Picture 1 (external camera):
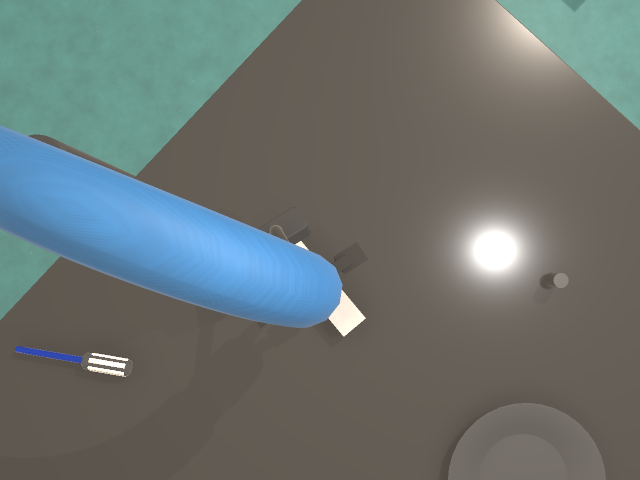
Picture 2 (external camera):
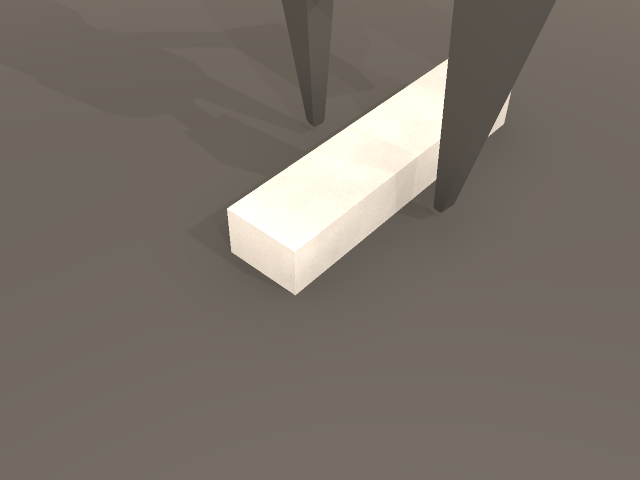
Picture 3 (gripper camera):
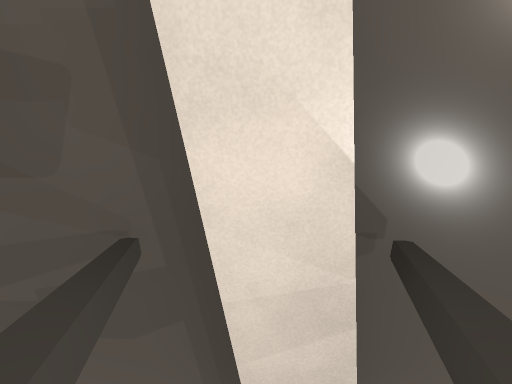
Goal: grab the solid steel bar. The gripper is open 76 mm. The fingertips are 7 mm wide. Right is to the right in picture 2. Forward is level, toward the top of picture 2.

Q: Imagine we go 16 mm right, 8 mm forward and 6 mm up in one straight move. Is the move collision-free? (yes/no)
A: yes
